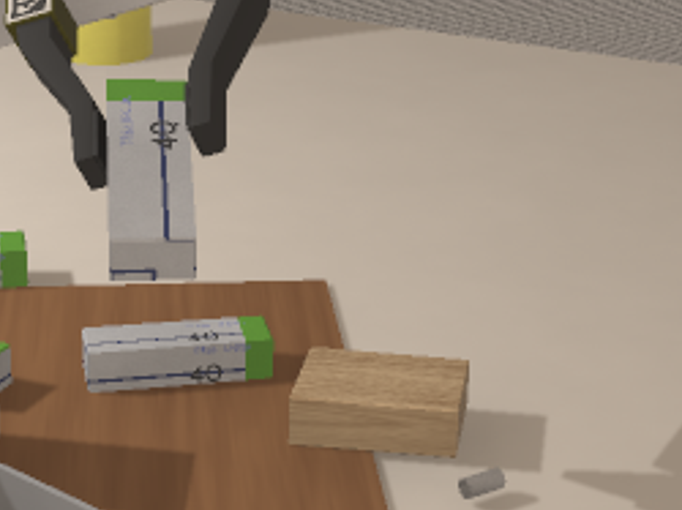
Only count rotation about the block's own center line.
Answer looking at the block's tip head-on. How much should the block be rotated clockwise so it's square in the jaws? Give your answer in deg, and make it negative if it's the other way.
-22.1
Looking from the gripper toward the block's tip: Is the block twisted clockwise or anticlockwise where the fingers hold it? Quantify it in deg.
22.1° anticlockwise
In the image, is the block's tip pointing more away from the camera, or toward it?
Toward
